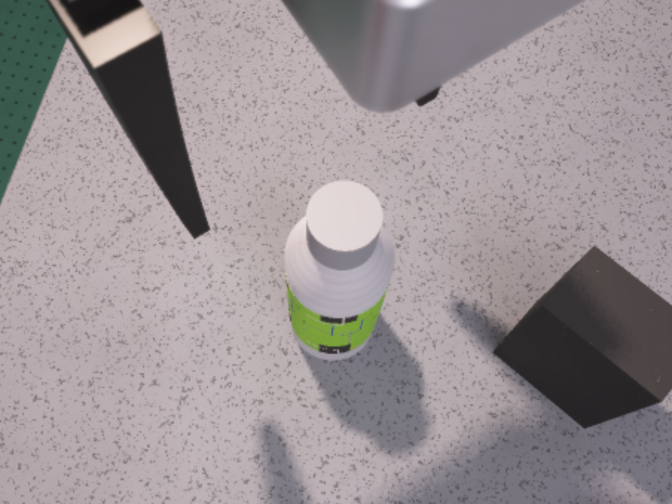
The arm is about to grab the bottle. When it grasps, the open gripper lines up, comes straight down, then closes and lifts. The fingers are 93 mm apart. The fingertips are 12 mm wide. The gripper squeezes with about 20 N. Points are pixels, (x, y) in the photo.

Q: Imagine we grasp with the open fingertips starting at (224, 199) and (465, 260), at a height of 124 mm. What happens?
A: It's held firmly, and lifts cleanly.
